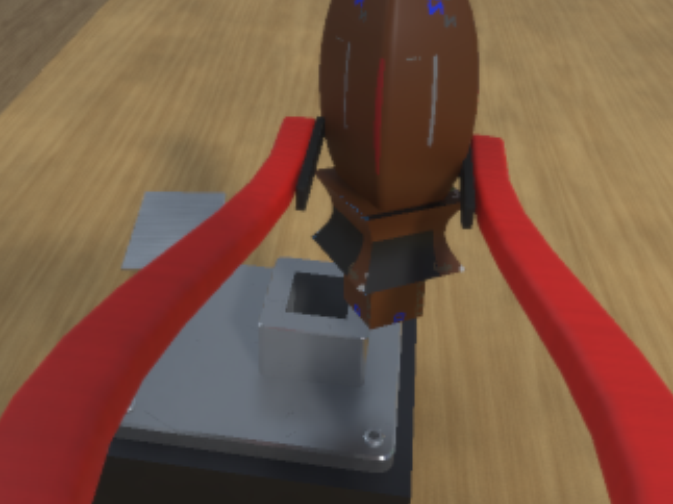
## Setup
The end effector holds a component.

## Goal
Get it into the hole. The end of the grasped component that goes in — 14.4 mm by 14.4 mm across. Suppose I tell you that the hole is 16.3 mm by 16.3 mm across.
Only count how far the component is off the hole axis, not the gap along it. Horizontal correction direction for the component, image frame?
left

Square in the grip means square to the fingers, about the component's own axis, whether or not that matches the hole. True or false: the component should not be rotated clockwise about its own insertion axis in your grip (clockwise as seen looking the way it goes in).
False

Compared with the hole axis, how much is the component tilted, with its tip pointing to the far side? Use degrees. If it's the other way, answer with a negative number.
-10

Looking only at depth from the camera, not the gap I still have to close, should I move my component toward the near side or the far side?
Toward the far side.

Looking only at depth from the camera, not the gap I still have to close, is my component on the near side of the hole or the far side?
It's on the near side.

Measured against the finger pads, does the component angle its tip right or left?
Right

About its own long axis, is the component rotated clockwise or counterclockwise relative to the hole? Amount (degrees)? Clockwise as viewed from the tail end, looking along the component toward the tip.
Counterclockwise, 31°

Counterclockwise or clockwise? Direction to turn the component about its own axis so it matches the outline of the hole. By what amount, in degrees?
Clockwise, 31°

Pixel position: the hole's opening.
[319, 294]

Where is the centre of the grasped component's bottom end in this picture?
[382, 308]

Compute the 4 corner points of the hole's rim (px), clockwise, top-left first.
[295, 271], [352, 278], [346, 319], [284, 311]

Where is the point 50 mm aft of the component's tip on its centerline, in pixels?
[393, 115]

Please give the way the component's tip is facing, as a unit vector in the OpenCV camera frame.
[-0.02, 0.92, 0.39]

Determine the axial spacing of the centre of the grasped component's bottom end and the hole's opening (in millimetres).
9.9 mm

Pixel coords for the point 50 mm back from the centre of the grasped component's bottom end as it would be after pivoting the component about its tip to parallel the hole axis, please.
[402, 132]

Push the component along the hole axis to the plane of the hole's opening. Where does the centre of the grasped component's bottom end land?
[379, 337]
